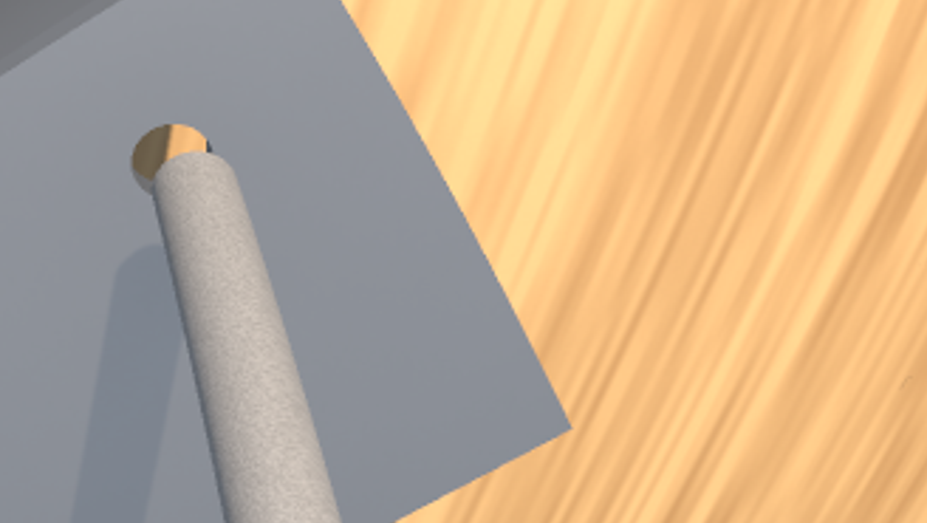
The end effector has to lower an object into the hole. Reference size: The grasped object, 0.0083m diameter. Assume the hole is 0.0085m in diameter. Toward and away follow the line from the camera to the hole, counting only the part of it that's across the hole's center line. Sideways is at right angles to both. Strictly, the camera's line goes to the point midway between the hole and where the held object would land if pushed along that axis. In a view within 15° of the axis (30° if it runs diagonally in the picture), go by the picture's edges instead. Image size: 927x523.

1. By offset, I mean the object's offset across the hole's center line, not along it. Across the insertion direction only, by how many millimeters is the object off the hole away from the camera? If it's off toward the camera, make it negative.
-1.5 mm
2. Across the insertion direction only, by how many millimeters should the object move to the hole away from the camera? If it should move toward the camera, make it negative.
+1.5 mm
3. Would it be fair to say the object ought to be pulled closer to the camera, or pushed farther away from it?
pushed
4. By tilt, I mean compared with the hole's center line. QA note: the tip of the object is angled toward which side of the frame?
Right
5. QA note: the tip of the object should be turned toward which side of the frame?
Left
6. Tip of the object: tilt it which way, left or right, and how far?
3° to the left
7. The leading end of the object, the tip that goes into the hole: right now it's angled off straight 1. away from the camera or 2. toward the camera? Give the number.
2
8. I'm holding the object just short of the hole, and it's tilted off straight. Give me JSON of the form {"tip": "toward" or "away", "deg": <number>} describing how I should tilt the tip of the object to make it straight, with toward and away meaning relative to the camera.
{"tip": "away", "deg": 5}
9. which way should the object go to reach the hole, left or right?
left
